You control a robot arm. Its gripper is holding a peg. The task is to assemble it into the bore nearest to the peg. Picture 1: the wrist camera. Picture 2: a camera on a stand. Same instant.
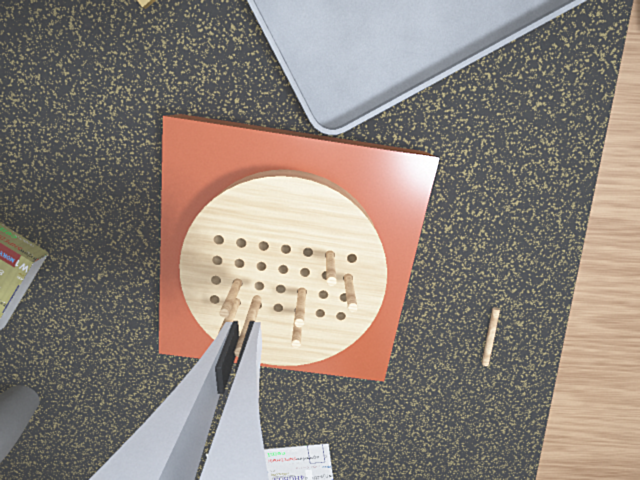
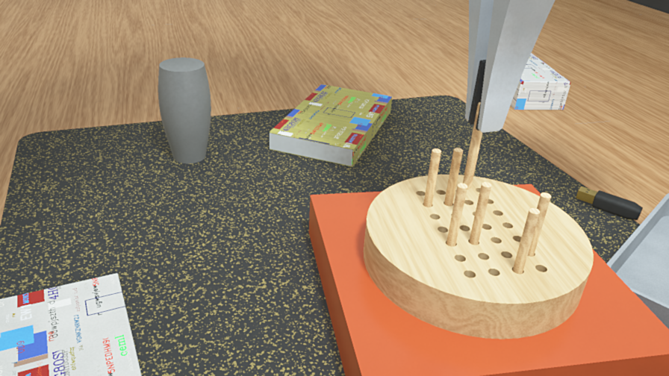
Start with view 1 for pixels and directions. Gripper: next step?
Shift the peg 1 mm to the left and 2 mm away from the viewer. Then guide it straight in.
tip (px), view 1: [257, 298]
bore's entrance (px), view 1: [259, 286]
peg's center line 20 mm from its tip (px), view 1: [250, 319]
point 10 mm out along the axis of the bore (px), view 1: [256, 294]
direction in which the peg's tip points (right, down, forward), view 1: [0.00, -0.33, 0.94]
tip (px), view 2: [466, 187]
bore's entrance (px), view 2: [456, 215]
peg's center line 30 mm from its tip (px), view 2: [477, 133]
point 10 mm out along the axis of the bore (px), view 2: [459, 199]
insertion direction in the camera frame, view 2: [-0.06, 0.86, 0.51]
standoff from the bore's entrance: 18 mm
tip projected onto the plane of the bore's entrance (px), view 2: [460, 216]
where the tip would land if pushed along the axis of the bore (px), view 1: [262, 283]
